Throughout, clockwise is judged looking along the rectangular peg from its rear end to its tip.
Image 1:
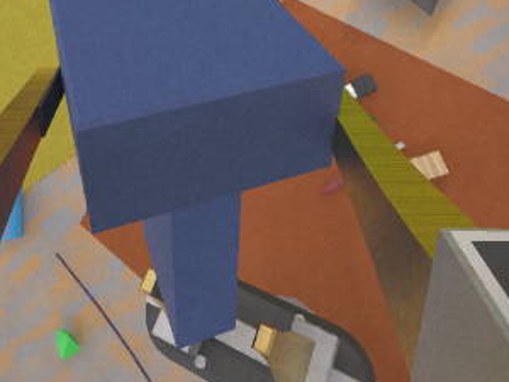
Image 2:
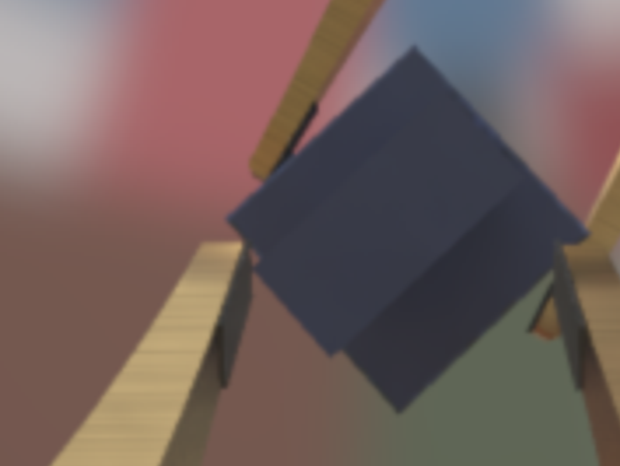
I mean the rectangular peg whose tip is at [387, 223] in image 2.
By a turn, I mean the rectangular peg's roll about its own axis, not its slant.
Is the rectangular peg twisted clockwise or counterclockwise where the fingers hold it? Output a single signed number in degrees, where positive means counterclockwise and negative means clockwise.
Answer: 18
